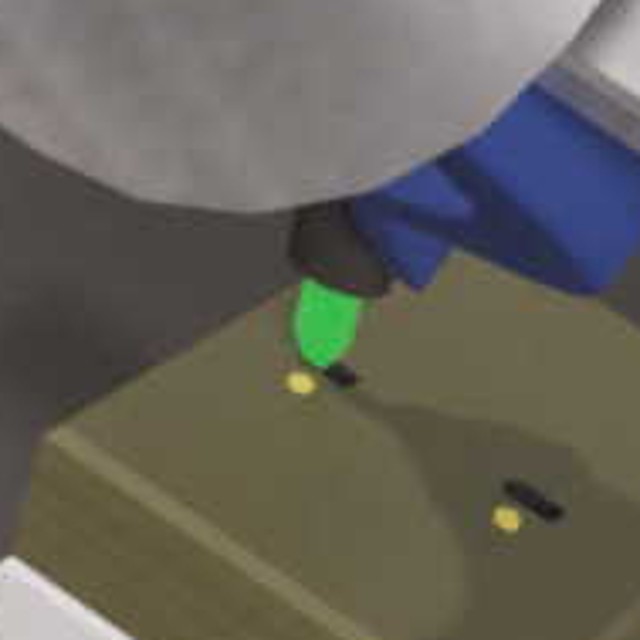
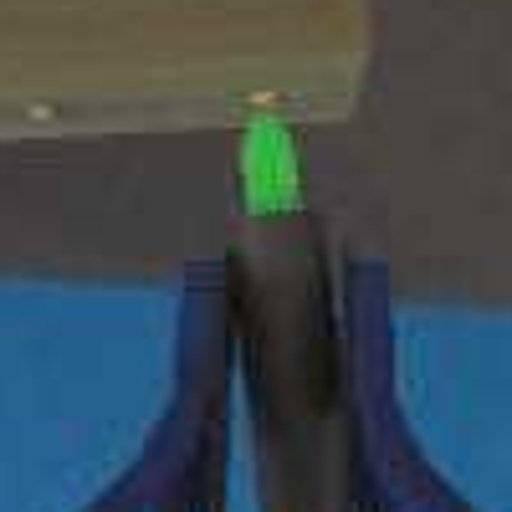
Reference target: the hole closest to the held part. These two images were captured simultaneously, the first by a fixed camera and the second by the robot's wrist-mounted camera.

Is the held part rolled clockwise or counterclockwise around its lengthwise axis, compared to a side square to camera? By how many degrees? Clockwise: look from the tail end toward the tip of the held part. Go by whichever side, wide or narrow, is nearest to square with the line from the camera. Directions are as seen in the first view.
30 degrees clockwise

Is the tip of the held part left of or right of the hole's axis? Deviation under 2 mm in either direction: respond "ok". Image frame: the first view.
ok

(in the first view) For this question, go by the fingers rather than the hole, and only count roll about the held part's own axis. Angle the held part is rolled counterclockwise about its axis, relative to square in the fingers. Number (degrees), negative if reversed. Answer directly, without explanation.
-4

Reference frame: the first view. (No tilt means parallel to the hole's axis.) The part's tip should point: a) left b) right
a

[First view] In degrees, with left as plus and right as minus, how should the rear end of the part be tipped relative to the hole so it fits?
-4°

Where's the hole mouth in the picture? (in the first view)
(328, 367)

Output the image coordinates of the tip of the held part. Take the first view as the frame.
(315, 361)

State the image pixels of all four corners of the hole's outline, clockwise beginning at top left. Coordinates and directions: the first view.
(296, 356), (311, 346), (361, 378), (346, 388)

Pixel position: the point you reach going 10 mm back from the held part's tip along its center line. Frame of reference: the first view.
(343, 252)

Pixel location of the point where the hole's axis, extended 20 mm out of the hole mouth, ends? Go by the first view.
(404, 150)

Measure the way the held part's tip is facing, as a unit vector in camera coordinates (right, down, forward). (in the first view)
[-0.23, 0.71, 0.66]

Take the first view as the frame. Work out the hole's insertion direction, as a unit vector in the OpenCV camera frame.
[-0.30, 0.69, 0.66]

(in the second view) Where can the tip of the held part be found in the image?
(263, 116)

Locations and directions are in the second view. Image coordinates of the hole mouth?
(263, 100)

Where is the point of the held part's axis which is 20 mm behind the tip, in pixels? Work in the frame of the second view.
(288, 341)

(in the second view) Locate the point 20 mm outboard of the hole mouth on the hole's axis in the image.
(274, 321)

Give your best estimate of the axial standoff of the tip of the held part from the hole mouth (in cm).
0.17

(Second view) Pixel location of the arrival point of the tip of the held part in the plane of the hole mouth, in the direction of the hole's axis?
(262, 97)

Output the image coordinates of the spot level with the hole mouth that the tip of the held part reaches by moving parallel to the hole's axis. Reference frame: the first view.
(309, 378)

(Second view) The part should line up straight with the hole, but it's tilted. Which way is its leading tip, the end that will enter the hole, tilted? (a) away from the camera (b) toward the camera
a

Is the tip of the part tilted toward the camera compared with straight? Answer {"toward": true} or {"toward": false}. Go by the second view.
{"toward": false}
